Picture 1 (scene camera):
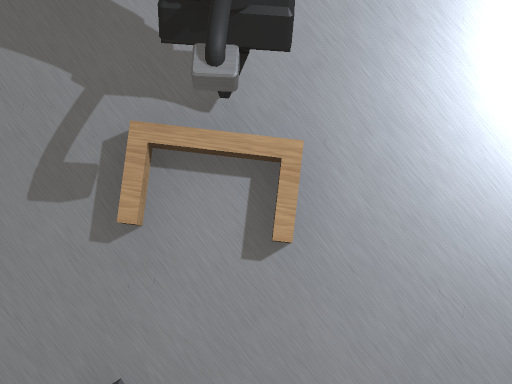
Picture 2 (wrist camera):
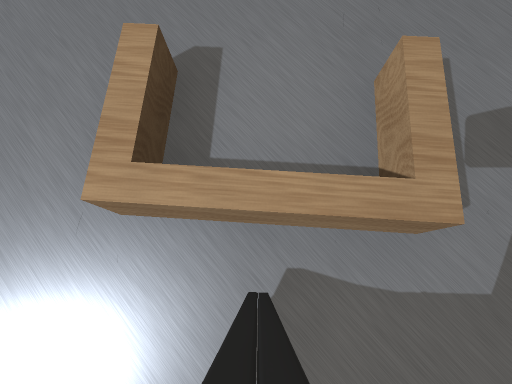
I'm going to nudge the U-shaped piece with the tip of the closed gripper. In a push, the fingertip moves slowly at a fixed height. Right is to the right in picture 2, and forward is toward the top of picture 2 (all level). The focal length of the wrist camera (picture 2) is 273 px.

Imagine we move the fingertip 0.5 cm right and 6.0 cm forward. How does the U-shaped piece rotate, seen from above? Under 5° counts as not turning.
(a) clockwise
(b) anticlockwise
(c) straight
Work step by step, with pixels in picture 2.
The push goes from (257, 302) to (268, 160).
In picture 2, it goes mostly up.
The center of mass is at (271, 156).
The push's line passes through the center of mass.
Pushing up, through the center of mass, slides it with almost no turn.
Answer: c
